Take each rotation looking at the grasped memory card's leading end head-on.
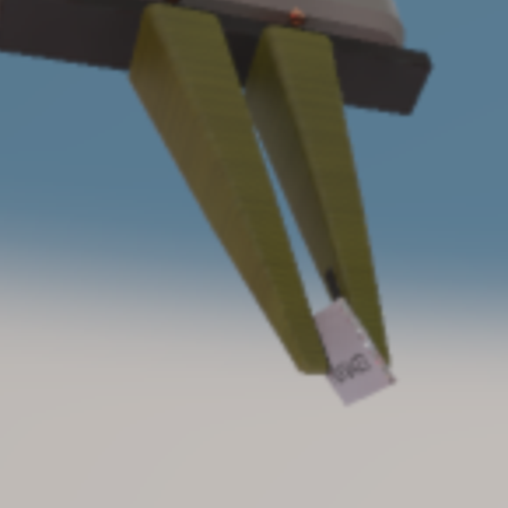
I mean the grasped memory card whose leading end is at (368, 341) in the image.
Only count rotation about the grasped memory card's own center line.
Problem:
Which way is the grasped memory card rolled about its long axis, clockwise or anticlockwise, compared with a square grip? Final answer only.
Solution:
anticlockwise
